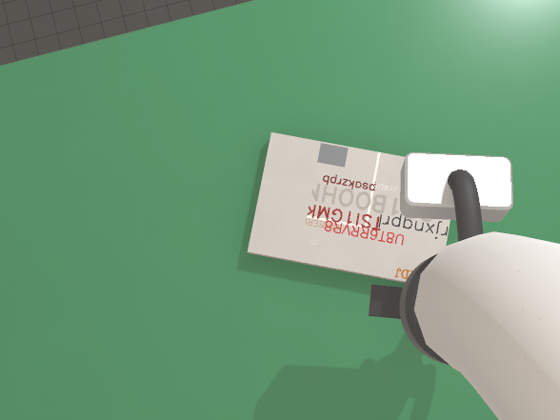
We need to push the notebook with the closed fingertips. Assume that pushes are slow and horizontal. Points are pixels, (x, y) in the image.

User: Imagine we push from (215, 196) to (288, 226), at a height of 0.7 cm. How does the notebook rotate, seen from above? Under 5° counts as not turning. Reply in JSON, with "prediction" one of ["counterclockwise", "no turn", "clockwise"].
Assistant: {"prediction": "counterclockwise"}
